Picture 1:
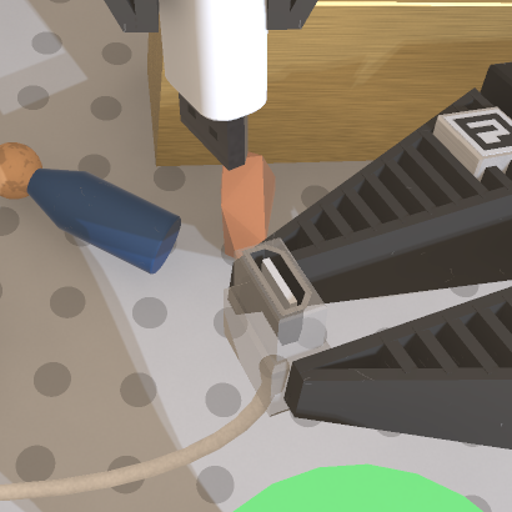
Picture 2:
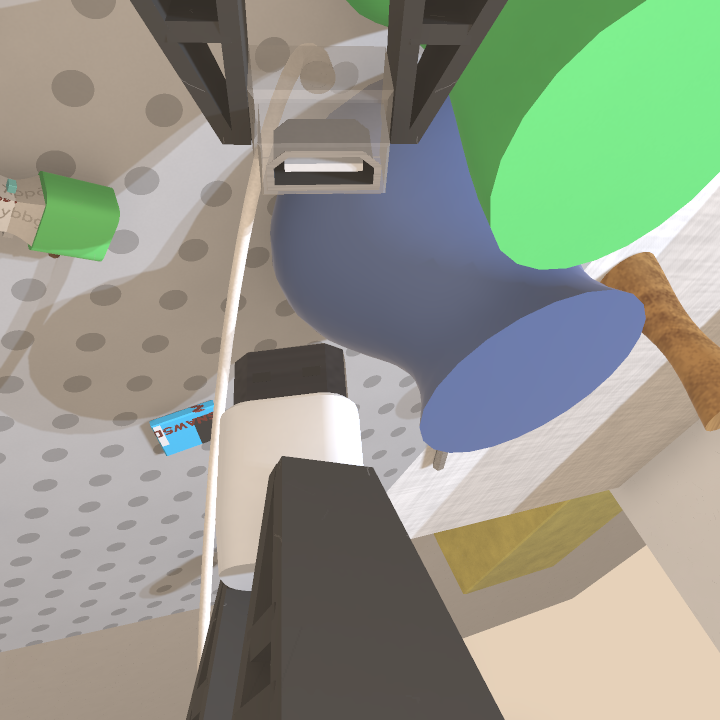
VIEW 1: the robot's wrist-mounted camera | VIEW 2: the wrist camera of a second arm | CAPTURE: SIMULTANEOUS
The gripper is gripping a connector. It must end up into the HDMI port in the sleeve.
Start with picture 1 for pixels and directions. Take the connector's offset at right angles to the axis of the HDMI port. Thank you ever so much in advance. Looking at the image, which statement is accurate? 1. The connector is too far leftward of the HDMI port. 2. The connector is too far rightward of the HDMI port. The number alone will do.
1
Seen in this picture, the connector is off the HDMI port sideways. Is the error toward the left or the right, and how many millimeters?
Toward the left, 10.2 mm
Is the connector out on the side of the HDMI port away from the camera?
Yes
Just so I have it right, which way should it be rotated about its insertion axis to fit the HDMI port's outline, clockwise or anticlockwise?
Clockwise
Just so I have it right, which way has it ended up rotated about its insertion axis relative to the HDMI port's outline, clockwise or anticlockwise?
Anticlockwise
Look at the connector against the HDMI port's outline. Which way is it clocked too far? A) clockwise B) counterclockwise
B
